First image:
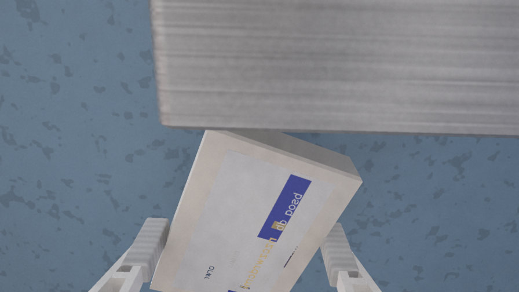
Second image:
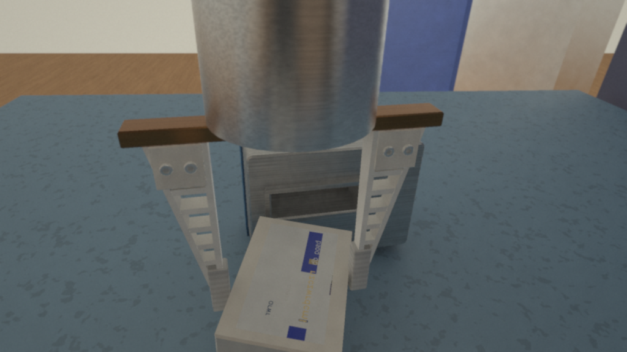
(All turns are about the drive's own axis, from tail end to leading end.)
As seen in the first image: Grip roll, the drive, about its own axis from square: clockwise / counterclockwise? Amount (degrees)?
counterclockwise, 2.4 degrees
